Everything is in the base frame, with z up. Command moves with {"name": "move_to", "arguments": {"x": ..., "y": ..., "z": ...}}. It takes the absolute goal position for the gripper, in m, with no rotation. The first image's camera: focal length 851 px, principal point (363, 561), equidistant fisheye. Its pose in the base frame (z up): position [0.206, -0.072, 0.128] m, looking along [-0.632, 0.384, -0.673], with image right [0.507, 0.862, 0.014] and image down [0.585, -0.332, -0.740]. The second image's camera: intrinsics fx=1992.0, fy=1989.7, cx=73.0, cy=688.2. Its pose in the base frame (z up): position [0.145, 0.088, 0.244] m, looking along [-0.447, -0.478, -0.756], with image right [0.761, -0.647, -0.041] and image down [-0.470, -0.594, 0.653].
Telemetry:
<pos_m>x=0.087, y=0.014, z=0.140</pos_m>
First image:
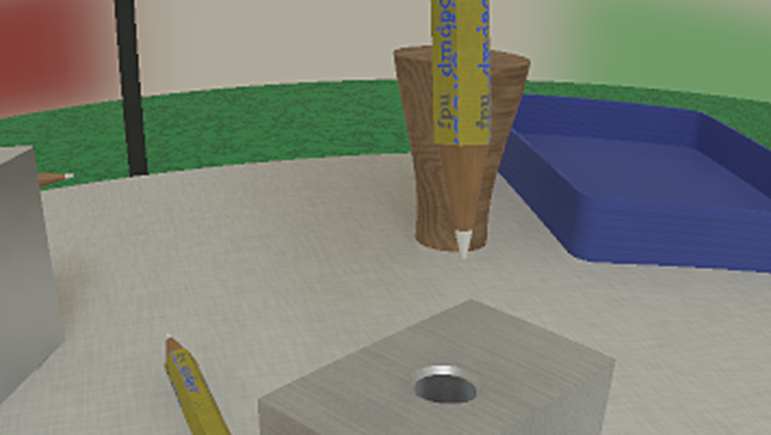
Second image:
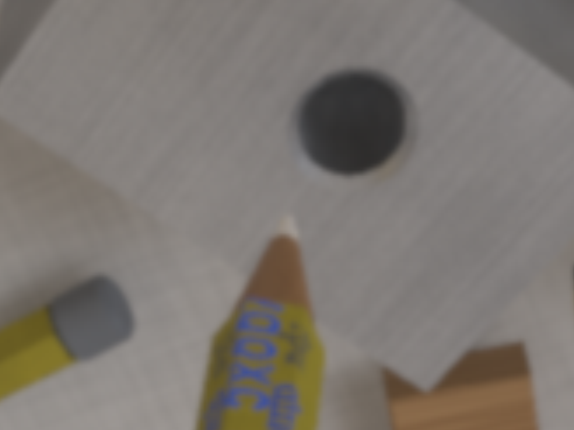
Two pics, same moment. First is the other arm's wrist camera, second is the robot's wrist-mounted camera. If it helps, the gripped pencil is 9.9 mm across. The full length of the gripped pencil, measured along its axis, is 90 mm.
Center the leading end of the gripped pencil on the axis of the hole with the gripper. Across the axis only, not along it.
{"name": "move_to", "arguments": {"x": 0.092, "y": 0.008, "z": 0.140}}
